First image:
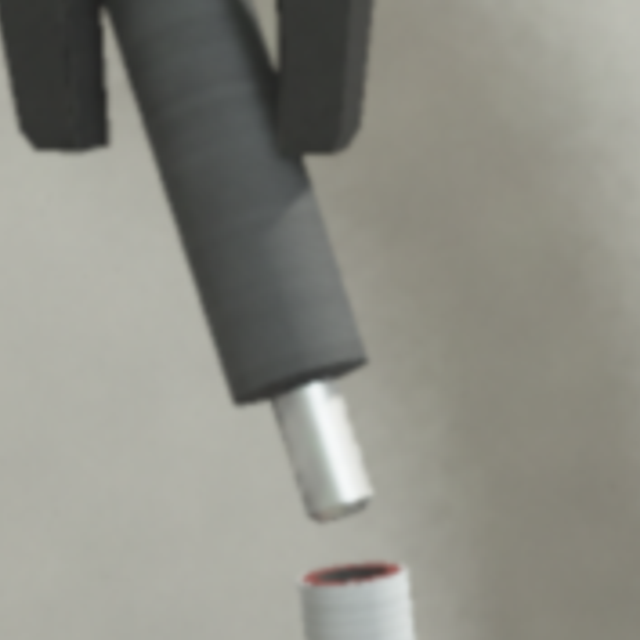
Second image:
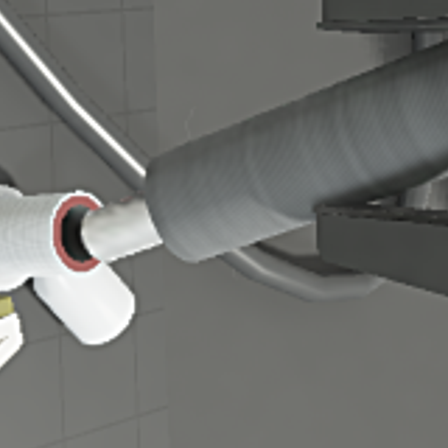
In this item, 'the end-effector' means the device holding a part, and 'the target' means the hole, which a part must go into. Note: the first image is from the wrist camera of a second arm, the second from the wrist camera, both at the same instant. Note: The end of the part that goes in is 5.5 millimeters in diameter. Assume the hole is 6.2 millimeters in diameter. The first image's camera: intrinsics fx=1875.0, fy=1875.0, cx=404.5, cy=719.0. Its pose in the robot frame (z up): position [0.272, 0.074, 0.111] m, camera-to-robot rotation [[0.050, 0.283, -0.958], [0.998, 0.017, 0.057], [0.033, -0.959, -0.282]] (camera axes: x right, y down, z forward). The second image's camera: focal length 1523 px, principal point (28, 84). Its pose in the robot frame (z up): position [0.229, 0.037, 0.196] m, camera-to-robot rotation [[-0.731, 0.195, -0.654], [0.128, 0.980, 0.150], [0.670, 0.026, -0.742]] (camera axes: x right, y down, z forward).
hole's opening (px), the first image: (352, 574)
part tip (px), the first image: (343, 515)
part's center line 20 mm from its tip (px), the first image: (265, 273)
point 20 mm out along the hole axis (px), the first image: (324, 326)
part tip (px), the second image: (93, 238)
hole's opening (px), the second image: (80, 233)
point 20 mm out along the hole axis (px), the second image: (221, 226)
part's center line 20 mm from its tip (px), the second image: (254, 179)
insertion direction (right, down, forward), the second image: [-0.66, 0.11, 0.74]
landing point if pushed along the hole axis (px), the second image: (58, 240)
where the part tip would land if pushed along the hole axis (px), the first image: (350, 582)

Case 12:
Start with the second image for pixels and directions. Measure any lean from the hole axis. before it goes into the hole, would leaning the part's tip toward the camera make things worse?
yes

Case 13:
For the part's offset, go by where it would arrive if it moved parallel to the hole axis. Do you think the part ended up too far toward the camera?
Yes

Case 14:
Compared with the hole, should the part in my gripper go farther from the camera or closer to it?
It should go farther from the camera.

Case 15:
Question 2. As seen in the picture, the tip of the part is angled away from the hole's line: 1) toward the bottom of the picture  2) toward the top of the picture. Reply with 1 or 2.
1

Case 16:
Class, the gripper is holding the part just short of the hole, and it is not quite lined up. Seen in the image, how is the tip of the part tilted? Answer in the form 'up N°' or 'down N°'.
down 14°
